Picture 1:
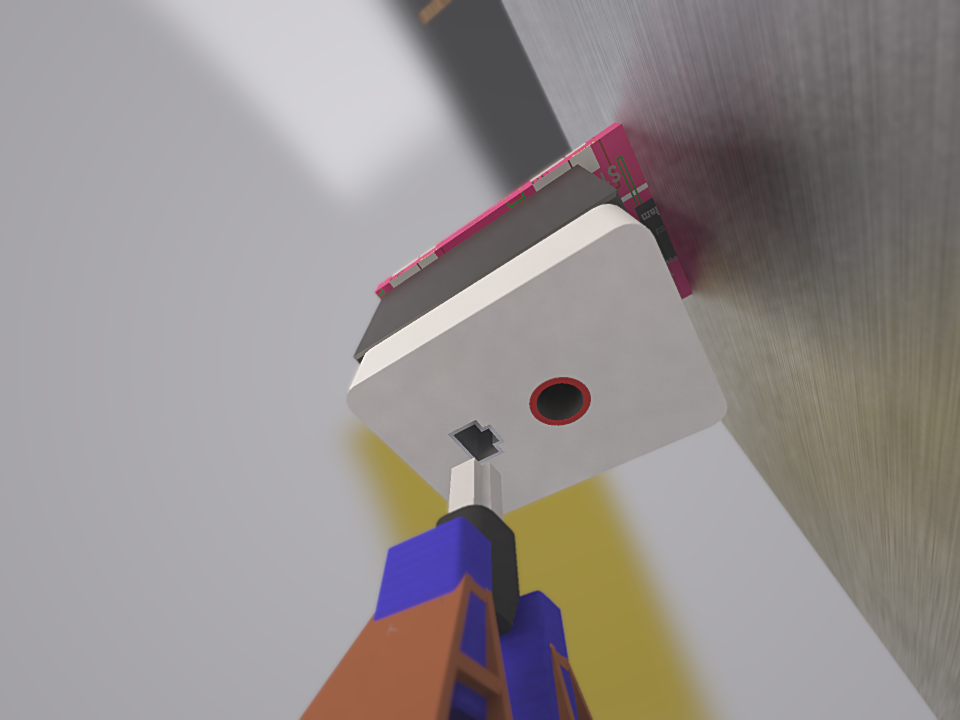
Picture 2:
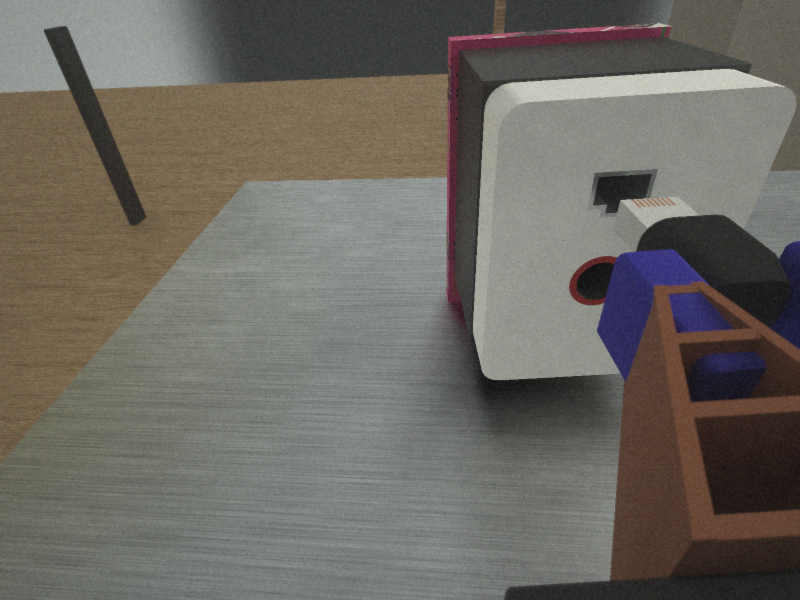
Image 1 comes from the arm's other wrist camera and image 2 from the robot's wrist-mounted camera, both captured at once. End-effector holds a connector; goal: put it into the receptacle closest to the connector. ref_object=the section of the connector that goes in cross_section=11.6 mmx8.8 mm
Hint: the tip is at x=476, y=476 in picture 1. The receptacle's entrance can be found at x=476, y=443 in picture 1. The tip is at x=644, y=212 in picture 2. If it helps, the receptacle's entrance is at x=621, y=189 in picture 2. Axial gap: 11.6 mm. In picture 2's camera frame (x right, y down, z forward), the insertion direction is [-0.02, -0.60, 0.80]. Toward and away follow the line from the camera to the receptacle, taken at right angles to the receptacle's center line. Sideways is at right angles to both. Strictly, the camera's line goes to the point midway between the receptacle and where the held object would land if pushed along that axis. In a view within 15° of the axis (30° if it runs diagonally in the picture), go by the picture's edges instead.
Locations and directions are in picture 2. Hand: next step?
It's lined up and straight, so slide it straight in.
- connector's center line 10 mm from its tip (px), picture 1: x=476, y=510
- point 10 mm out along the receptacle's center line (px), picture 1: x=476, y=471
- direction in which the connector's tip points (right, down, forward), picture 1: [0.00, -0.53, 0.85]
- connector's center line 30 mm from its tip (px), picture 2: x=727, y=296
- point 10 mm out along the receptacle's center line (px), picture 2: x=640, y=208
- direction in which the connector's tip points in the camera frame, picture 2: [-0.02, -0.60, 0.80]
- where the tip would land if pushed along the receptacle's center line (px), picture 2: x=621, y=190
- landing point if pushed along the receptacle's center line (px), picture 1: x=476, y=443

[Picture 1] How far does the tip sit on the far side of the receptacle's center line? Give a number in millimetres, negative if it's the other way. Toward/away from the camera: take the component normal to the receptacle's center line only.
-0.1

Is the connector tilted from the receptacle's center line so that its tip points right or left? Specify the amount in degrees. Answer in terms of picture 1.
0 degrees

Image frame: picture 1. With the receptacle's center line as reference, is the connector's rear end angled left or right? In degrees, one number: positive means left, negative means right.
0
